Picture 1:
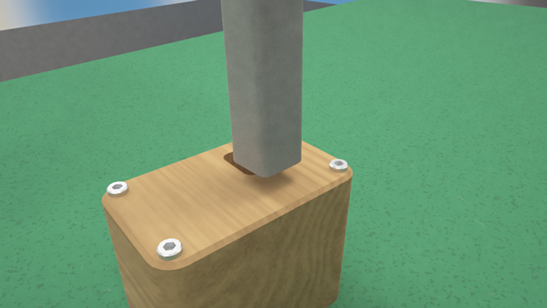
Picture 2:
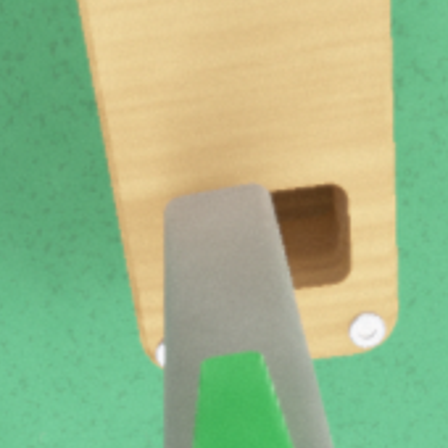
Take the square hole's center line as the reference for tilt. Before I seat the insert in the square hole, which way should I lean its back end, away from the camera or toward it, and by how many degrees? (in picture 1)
Toward the camera, by 2 degrees.

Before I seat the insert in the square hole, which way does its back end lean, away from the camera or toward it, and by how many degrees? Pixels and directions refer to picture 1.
Away from the camera, by 2 degrees.

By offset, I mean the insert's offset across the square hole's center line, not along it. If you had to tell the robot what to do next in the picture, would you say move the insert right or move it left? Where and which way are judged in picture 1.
I'd say move it left.

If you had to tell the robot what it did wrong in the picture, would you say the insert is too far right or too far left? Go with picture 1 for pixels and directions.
I'd say it's too far right.

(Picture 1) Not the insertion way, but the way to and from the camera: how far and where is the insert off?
11.6 mm too close to the camera
